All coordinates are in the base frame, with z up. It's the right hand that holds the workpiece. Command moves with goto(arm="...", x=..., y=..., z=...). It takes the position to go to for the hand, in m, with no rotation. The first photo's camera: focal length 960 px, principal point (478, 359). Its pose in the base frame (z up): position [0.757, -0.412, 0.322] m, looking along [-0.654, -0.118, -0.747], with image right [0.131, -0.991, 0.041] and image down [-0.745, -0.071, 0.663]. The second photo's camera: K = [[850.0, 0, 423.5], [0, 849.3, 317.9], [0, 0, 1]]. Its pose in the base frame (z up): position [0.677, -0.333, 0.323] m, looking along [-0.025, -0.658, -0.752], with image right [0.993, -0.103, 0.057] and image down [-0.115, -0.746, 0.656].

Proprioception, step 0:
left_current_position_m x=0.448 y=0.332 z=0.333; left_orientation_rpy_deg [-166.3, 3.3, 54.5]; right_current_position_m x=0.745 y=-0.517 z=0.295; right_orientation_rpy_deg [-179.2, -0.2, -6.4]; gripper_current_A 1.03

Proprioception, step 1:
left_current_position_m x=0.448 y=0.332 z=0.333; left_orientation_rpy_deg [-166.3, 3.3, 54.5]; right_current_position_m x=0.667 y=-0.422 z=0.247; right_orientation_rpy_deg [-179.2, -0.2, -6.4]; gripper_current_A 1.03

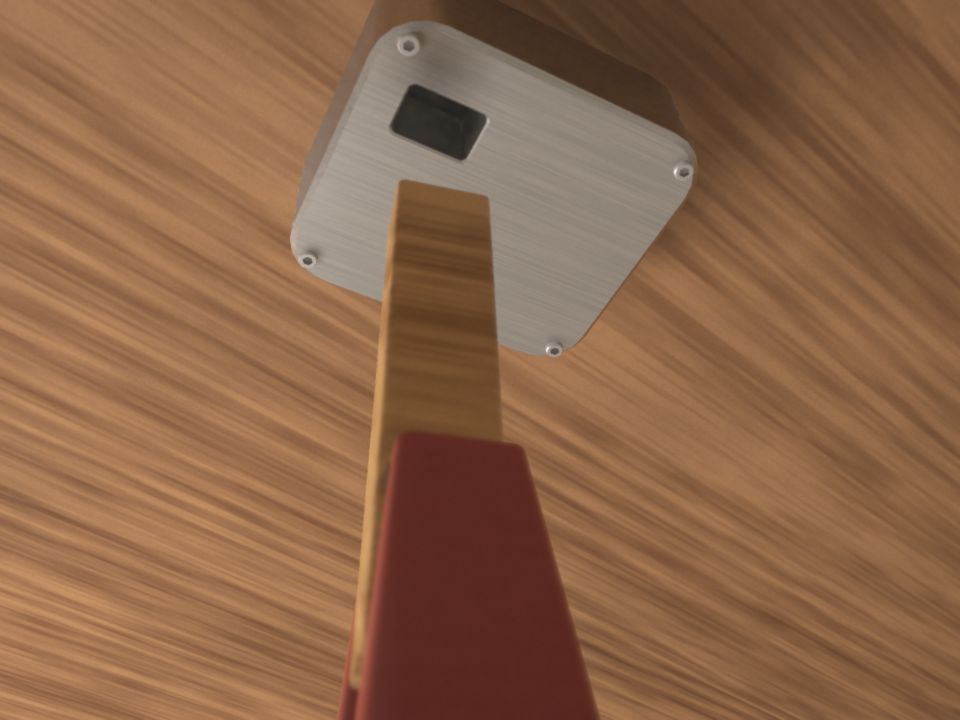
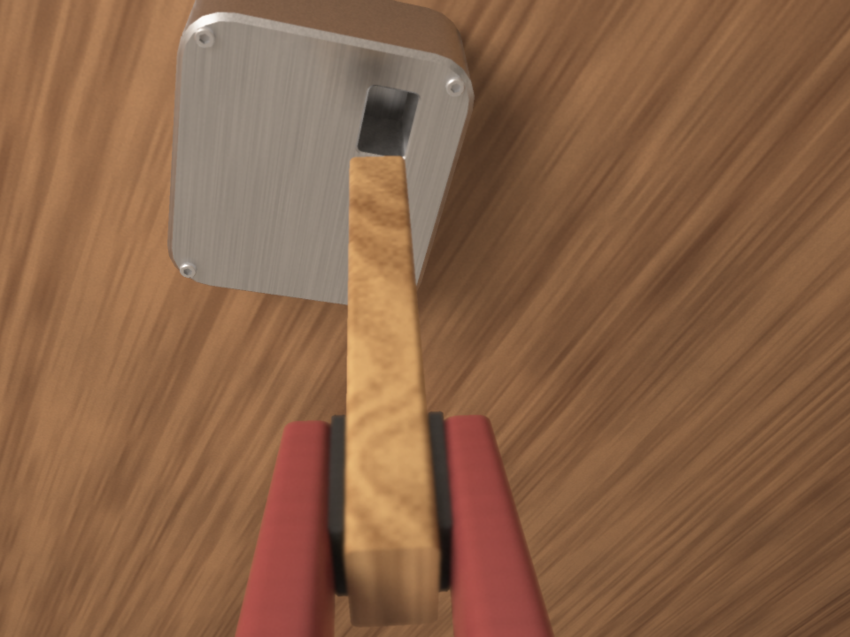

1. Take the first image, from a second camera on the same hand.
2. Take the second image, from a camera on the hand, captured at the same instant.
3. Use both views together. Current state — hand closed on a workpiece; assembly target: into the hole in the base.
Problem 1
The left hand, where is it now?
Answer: x=0.448 y=0.332 z=0.333

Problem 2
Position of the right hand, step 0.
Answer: x=0.745 y=-0.517 z=0.295

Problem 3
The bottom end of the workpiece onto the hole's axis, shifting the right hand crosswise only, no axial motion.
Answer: goto(arm="right", x=0.669, y=-0.422, z=0.247)
